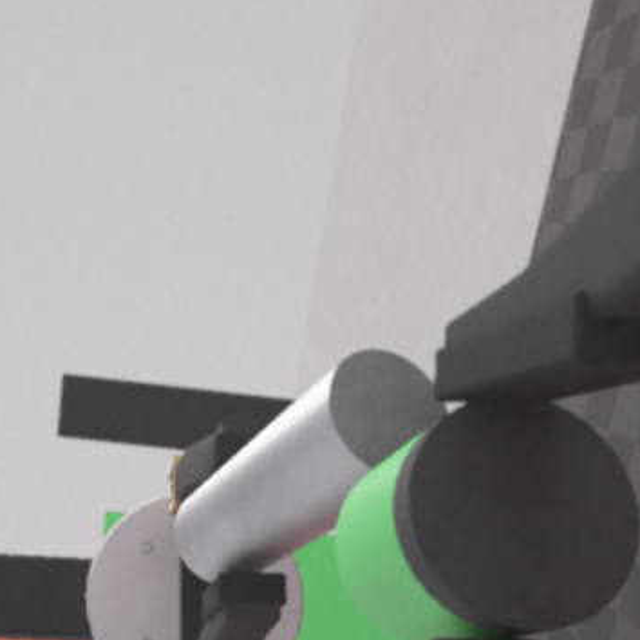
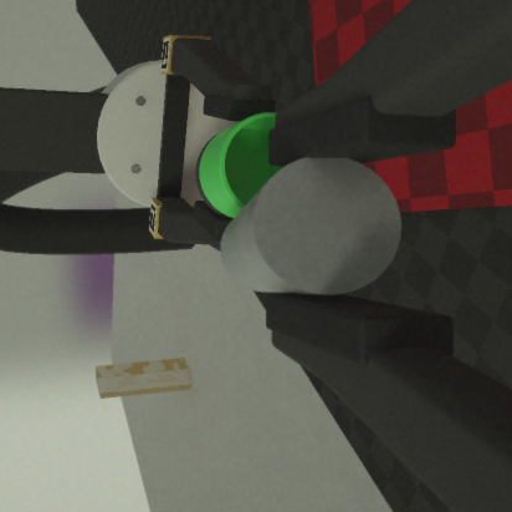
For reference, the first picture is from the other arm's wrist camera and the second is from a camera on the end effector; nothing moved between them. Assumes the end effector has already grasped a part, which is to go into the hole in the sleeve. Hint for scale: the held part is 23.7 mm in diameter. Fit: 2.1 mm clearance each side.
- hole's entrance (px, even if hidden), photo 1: (429, 551)
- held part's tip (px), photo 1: (390, 412)
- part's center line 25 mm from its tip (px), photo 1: (314, 468)
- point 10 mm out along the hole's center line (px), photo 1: (403, 563)
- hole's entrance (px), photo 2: (272, 165)
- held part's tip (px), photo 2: (263, 249)
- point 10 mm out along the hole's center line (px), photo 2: (286, 161)
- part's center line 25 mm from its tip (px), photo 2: (279, 243)
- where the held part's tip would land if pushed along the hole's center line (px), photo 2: (259, 249)
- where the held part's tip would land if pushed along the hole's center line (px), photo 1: (398, 406)
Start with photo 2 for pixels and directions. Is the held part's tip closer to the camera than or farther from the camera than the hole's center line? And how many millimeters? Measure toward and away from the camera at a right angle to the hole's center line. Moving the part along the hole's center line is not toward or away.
5.8 mm closer
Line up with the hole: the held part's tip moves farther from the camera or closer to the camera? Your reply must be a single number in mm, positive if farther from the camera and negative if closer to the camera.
+5.8
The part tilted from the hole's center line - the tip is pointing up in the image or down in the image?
down
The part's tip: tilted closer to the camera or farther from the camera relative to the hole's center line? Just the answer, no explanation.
farther
